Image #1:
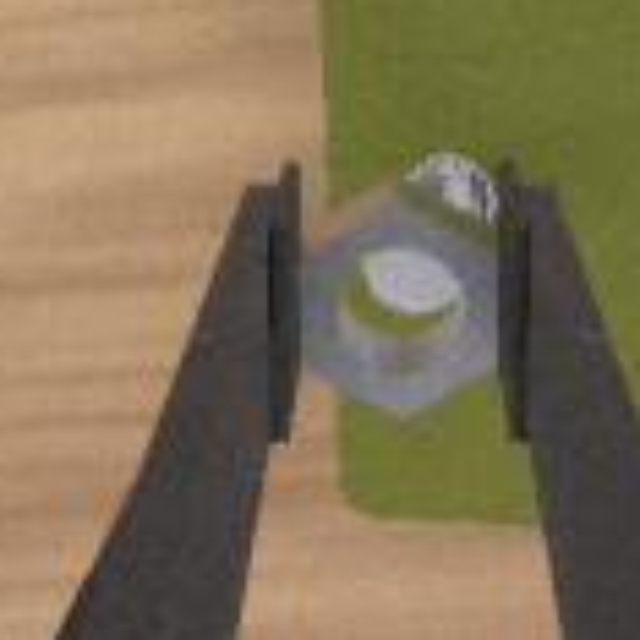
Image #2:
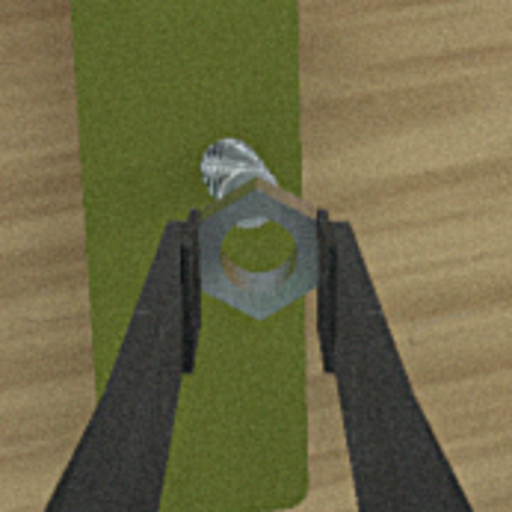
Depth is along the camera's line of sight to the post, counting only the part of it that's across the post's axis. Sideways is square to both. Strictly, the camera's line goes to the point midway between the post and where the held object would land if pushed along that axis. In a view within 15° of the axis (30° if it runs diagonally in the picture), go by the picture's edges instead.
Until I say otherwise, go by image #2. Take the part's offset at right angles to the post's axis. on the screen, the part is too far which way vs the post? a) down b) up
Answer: a
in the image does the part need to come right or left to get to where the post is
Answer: right
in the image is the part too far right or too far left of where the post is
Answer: too far left
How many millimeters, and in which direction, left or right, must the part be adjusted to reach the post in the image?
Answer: 1 mm, right
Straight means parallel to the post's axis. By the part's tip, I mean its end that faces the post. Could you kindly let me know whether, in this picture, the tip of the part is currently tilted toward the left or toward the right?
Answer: The tip is tilted toward the right.
